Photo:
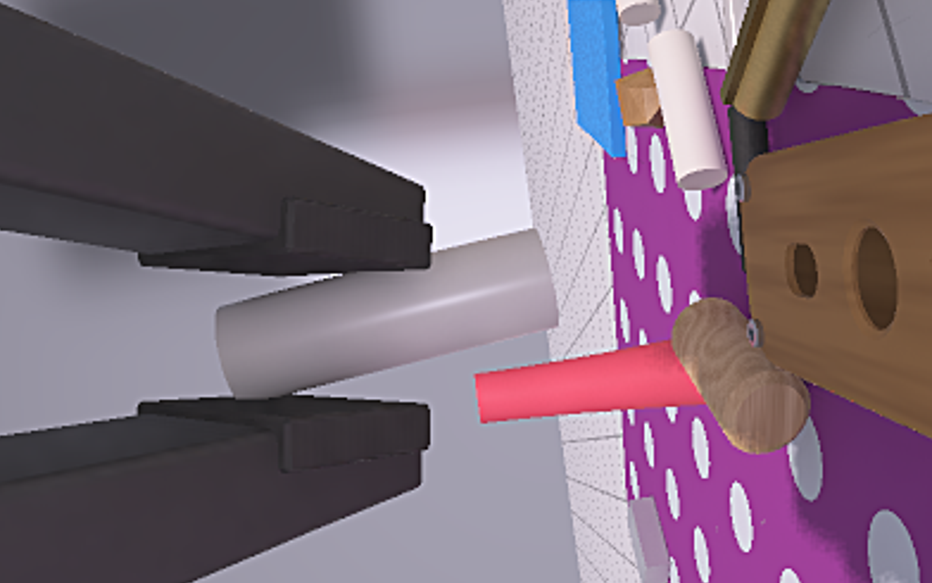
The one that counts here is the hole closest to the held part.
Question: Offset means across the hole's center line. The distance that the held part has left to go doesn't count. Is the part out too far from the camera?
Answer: No
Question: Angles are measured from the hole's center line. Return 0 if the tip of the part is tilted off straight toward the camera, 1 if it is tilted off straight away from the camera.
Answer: 1
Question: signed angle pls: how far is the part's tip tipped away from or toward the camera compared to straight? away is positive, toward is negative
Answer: +2°
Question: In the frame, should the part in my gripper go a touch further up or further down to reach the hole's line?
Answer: down
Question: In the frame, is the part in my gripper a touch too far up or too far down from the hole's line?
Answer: up
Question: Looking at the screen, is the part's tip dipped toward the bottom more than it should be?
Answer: No
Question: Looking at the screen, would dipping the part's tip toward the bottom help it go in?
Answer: Yes
